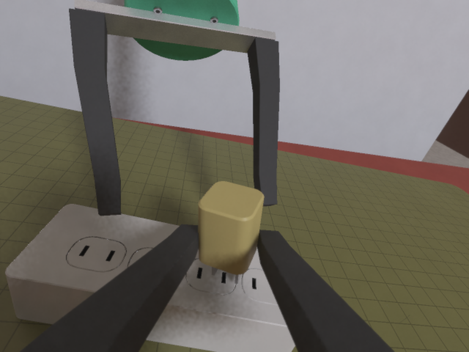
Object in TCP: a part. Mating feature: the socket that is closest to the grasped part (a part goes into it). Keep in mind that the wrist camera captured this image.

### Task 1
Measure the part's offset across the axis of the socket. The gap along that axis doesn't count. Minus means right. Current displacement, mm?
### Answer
-7.3 mm
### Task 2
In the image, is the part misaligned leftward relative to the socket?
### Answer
No
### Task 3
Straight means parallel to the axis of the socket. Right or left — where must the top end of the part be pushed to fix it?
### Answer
It must be pushed to the right.
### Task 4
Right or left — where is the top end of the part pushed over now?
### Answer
It is pushed over to the left.
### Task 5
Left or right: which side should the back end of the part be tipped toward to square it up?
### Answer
Right
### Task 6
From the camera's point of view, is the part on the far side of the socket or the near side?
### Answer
The far side
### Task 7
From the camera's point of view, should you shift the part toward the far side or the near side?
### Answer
The near side
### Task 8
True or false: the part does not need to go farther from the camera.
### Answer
True
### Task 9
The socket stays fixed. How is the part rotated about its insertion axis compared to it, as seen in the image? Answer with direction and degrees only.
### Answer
clockwise 19 degrees
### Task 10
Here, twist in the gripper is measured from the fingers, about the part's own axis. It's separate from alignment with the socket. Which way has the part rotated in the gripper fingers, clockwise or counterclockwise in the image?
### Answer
Clockwise
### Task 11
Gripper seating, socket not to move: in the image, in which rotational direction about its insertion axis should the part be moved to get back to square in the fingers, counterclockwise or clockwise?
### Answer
Counterclockwise
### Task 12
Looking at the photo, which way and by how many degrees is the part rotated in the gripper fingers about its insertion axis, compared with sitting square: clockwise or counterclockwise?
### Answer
clockwise, 19°
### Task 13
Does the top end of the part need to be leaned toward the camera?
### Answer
No
